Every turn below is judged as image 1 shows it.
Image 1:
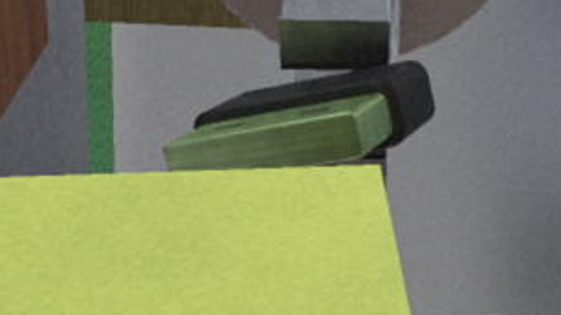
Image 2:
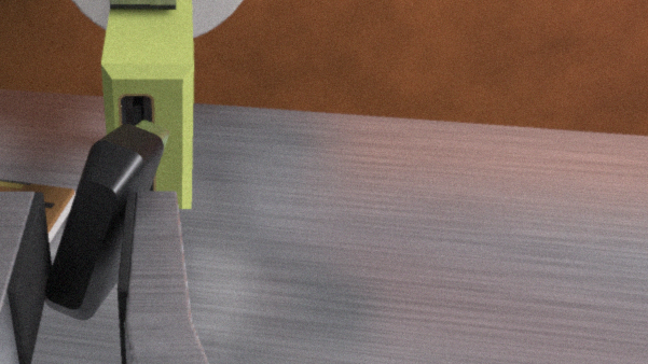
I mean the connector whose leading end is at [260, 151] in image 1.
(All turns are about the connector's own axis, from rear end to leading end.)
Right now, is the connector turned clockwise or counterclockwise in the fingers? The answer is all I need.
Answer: counterclockwise

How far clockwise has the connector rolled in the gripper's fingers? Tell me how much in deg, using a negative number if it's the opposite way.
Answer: -19
